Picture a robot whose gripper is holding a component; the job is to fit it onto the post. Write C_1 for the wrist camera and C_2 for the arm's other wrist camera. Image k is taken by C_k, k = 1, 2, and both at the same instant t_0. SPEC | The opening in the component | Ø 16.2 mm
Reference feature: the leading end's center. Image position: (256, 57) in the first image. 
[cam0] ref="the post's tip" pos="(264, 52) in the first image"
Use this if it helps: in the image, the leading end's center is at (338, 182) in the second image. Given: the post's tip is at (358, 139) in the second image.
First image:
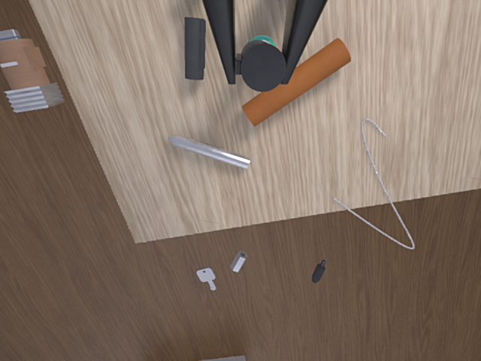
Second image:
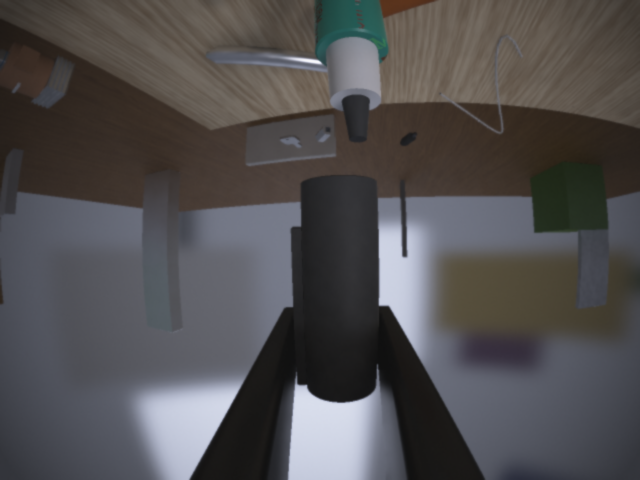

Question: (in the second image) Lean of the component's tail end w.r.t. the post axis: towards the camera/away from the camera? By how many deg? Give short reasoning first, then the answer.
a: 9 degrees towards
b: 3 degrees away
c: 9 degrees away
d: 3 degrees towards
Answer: If it were straight, the component would be seen about 77° from end-on
It's seen about 80° from end-on
Its tail end leans 80 - 77 = 3° away from the camera, so its leading end points towards the camera
Answer: b

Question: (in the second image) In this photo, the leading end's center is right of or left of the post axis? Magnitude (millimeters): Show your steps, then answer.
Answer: Leading end at (338, 182), post at (358, 139)
Gap along the axis ≈ 10.4 mm
Pushed straight on, it lands at (337, 143)
Its miss has a component of 20.7 px left
Scale that way ≈ 4.0 px/mm
Offset = 20.7 / 4.0 = 5.2 mm
Answer: 5.2 mm left

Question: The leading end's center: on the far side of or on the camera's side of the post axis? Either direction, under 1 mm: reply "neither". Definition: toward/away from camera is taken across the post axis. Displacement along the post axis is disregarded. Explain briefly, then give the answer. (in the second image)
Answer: Leading end at (338, 182), post at (358, 139)
Gap along the axis ≈ 10.4 mm
Pushed straight on, it lands at (337, 143)
Its miss has a component of 3.0 px away from the camera
Scale that way ≈ 1.42 px/mm
Offset = 3.0 / 1.42 = 2.1 mm
Answer: far side
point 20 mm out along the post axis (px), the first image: (266, 53)
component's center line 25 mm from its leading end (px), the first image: (259, 61)
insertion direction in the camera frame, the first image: [0.01, -0.43, 0.90]
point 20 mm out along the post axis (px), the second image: (361, 219)
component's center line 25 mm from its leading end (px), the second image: (341, 283)
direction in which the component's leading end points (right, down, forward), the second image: [-0.02, -1.00, -0.02]
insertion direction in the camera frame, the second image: [-0.01, -1.00, 0.02]
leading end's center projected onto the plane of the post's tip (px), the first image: (256, 57)

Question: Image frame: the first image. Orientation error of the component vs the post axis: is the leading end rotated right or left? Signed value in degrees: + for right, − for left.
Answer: 0
